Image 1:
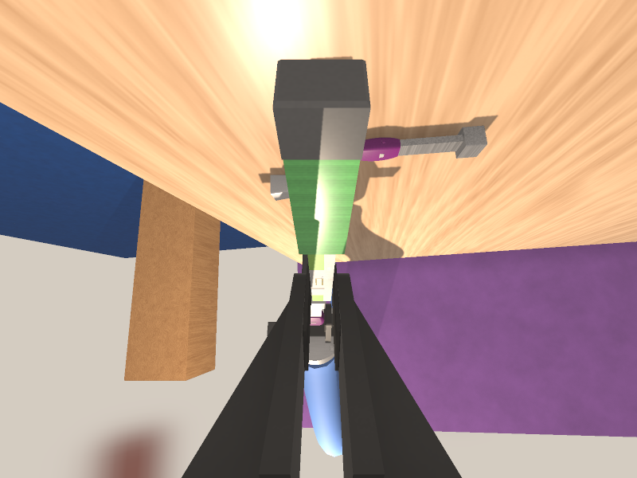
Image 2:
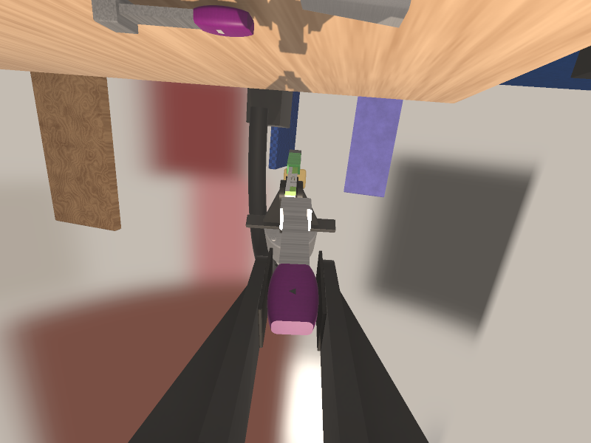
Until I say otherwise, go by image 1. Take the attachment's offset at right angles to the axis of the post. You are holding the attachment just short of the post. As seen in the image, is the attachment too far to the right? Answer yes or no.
No
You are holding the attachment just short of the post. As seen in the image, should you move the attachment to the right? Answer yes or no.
Yes
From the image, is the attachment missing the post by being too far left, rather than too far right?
Yes
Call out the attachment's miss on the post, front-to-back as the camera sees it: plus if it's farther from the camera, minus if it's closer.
+17.8 mm
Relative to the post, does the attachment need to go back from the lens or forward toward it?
Forward toward the lens, 17.8 mm.
